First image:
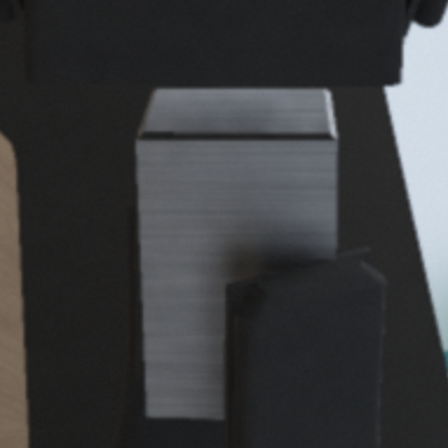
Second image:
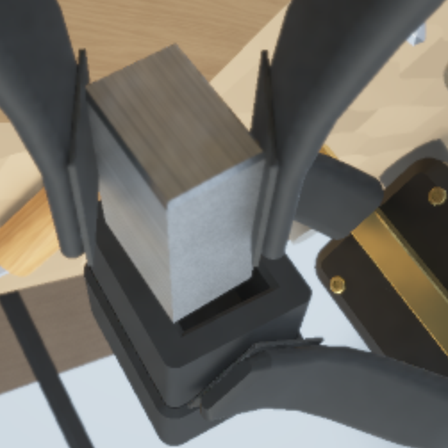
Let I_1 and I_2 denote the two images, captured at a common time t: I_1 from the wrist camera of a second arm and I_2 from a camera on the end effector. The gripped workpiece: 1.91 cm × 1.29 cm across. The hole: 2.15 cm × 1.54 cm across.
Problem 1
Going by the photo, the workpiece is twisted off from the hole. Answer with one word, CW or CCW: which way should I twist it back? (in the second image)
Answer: CW

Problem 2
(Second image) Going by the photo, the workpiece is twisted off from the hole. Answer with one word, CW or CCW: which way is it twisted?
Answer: CCW

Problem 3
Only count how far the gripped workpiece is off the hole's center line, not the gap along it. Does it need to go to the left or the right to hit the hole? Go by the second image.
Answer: right

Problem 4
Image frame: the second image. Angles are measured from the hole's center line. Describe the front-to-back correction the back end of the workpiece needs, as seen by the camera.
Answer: Leaning away from the camera

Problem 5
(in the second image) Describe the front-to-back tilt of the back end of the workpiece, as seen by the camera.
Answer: Leaning toward the camera

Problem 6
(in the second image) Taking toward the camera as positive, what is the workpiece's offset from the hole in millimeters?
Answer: 4 mm

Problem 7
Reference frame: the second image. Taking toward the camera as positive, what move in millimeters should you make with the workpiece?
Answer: -4 mm

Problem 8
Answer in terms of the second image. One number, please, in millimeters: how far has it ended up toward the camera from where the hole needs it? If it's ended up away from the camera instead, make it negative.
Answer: +4 mm

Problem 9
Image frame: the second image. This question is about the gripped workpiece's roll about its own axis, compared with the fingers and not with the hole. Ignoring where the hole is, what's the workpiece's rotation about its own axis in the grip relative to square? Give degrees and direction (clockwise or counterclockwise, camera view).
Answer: 32° counterclockwise

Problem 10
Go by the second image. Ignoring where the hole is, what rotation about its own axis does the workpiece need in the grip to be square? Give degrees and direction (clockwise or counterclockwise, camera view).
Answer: 32° clockwise

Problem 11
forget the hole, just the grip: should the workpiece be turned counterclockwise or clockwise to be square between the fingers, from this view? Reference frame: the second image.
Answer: clockwise
